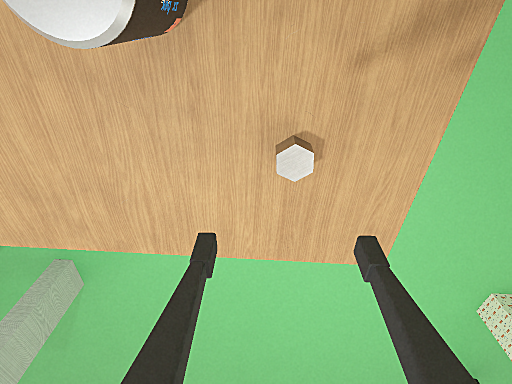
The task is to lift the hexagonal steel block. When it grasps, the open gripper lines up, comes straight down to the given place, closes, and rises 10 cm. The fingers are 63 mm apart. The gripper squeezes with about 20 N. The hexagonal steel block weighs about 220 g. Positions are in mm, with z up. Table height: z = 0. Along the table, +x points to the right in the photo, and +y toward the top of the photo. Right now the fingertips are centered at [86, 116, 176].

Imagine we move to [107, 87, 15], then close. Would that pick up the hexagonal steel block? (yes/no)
yes

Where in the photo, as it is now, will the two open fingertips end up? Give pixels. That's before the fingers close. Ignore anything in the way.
[263, 150] and [325, 150]
